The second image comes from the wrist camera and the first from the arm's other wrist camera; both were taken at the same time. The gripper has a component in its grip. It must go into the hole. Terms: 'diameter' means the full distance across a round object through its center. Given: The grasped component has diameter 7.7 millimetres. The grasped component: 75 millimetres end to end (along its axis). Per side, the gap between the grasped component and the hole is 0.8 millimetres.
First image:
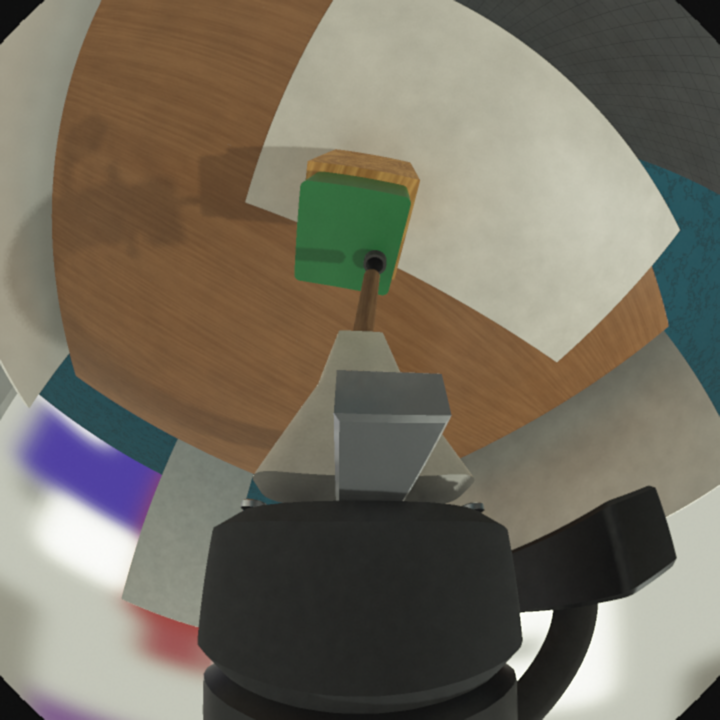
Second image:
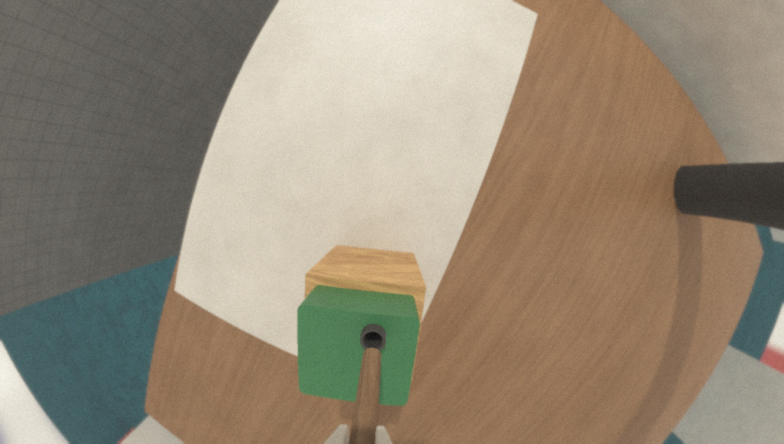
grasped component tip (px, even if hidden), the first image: (372,275)
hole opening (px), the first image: (374,265)
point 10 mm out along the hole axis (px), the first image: (373,273)
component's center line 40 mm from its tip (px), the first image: (364,325)
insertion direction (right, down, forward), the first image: [0.09, -0.70, 0.71]
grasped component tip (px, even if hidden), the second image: (372,354)
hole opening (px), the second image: (372,340)
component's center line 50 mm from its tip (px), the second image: (363,440)
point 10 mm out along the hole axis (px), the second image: (371,351)
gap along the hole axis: 11.1 mm
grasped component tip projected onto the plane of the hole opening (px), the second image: (373,341)
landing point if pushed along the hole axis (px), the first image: (373,265)
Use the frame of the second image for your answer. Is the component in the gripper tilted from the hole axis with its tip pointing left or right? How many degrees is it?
0 degrees
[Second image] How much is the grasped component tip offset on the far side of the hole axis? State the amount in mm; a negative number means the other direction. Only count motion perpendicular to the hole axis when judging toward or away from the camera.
0.7
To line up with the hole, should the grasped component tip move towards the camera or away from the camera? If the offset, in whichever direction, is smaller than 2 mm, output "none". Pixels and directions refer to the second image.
none
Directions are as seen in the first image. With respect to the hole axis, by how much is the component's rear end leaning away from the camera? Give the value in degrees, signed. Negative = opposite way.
0
